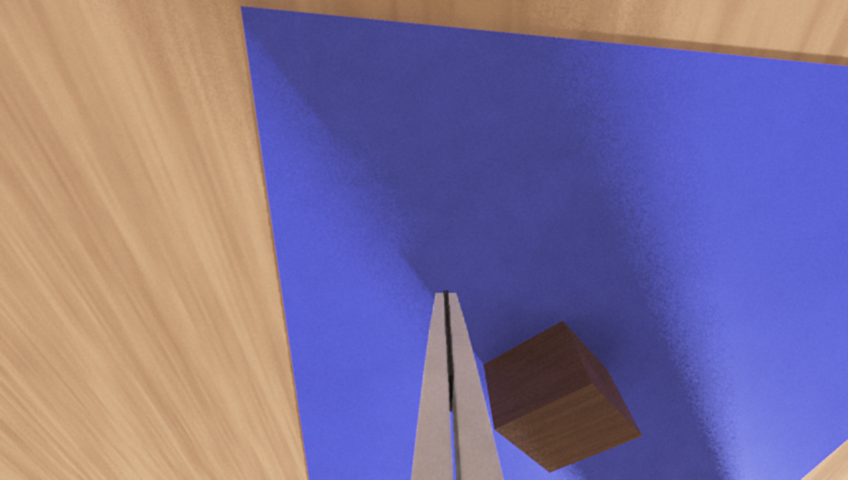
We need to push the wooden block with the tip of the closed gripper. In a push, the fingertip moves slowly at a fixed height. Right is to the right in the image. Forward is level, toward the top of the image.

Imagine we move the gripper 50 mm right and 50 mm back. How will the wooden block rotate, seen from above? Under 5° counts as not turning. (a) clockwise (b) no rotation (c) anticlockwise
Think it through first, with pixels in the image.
The push goes from [445, 308] to [567, 405].
In the image, it goes mostly right.
The center of mass is at [556, 397]. Projected to the push's height, it's at [563, 419].
The push's line passes above the center of mass.
Pushing right, above the center of mass, turns it clockwise.
Answer: a
